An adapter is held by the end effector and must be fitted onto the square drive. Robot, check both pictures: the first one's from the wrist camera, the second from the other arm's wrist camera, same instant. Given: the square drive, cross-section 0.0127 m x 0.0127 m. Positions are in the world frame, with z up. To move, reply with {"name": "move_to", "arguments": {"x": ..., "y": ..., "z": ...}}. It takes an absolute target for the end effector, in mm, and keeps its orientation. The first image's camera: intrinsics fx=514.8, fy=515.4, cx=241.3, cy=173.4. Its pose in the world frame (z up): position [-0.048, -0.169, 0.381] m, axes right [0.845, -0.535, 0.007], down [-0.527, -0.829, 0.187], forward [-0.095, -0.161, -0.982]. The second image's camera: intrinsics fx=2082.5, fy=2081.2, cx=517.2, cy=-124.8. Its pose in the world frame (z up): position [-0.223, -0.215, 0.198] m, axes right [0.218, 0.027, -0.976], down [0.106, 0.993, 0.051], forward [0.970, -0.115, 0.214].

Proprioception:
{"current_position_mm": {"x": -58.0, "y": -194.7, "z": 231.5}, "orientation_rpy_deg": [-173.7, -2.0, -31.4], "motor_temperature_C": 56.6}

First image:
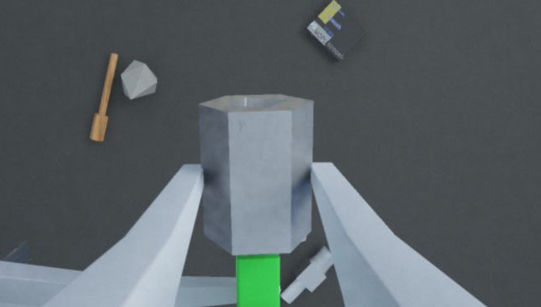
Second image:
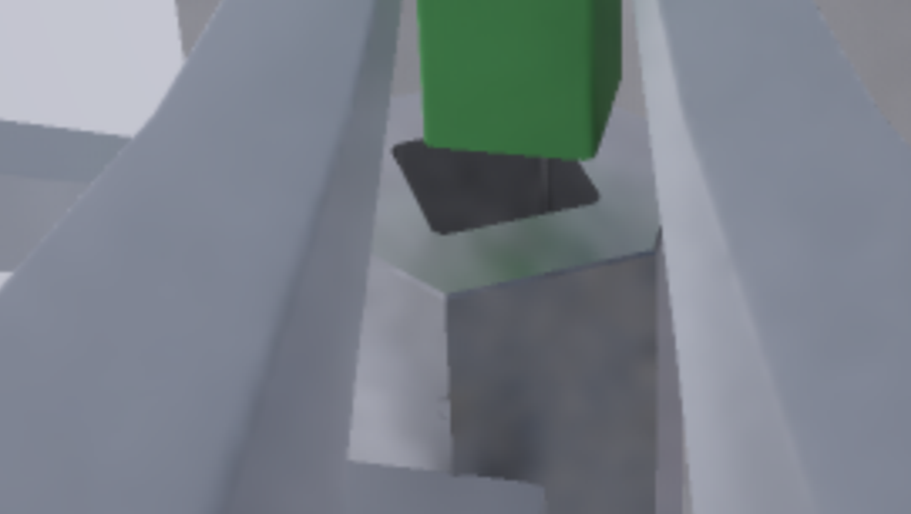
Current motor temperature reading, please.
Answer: 56.6 C
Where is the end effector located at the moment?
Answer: {"x": -58.0, "y": -194.7, "z": 231.5}
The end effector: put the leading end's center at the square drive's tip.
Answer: {"name": "move_to", "arguments": {"x": -61.3, "y": -199.5, "z": 228.2}}
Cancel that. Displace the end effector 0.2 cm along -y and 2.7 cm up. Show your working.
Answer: Now at {"x": -58.0, "y": -194.7, "z": 231.5}
Move by {"x": 0.0, "y": -2.0, "z": 27.0}
x: -58.0 + 0.0 = -58.0
y: -194.7 - 2.0 = -196.7
z: 231.5 + 27.0 = 258.5
Final answer: {"name": "move_to", "arguments": {"x": -58.0, "y": -196.7, "z": 258.5}}
